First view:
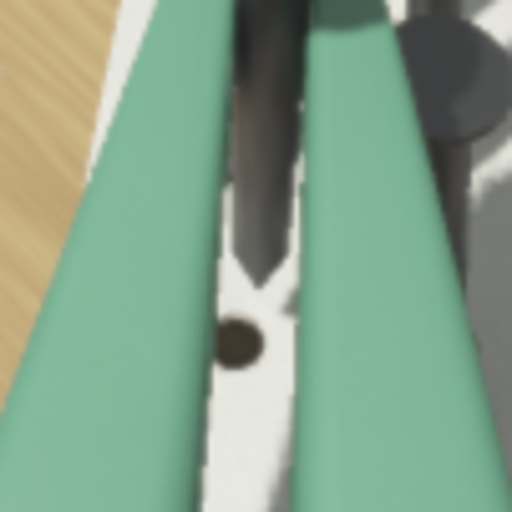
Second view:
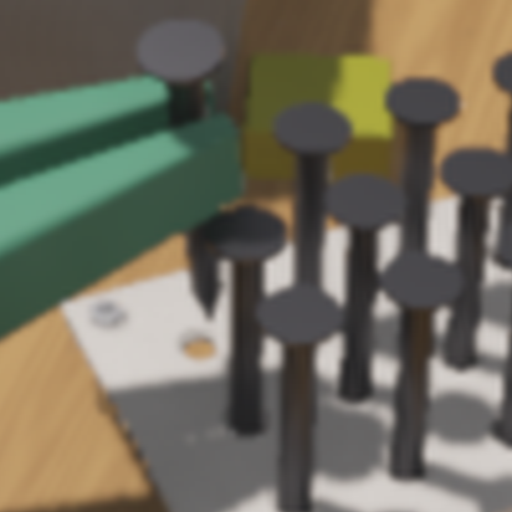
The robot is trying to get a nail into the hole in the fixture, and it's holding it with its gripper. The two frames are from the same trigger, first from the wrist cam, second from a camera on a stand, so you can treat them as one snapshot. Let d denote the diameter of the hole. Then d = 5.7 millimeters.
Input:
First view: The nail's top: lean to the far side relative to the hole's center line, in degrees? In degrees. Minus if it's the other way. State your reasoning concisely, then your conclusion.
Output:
Tip at [258, 287]
30 mm back along its center line: [268, 102]
If it were straight, that would be at [238, 65]
The difference has a component of 37.9 px to the near side
At about 10.48 px/mm, that's 37.9 / 10.48 = 3.6 mm
Its top leans asin(3.6 / 30) = 7° that way, so its tip points to the far side
Final answer: -7
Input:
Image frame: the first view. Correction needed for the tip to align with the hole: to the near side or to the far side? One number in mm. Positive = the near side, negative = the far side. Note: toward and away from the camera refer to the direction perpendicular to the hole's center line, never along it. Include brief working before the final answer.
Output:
The first view: tip at [258, 287], hole at [235, 334]
The second view: tip at [210, 321], hole at [200, 343]
Let g be the gap along the axis, d the offset away from the first view's camera, and s the offset to the right in the first view
s ≈ 2.5 mm
In the first view it looks 3.5 mm out along the axis: 0.52 g + 0.86 d - 0.01 s = 3.5
In the second view it looks 1.5 mm across the axis (right is positive): 0.85 d + 0.53 s = 1.5
Solving: g = 6.4 mm, d = 0.2 mm
Final answer: 0.2
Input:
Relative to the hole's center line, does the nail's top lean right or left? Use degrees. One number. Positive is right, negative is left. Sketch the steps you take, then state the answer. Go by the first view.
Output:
Tip at [258, 287]
30 mm back along its center line: [268, 102]
If it were straight, that would be at [238, 65]
The difference has a component of 25.3 px right
At about 12.65 px/mm, that's 25.3 / 12.65 = 2.0 mm
Its top leans asin(2.0 / 30) = 4° that way, so its tip points left
Final answer: 4
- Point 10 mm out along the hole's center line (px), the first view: [228, 269]
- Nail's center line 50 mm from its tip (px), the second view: [184, 86]
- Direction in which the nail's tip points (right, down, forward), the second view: [0.01, 0.62, 0.78]
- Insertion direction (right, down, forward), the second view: [-0.05, 0.71, 0.70]
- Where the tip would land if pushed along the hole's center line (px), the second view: [210, 351]
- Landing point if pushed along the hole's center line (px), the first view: [261, 328]
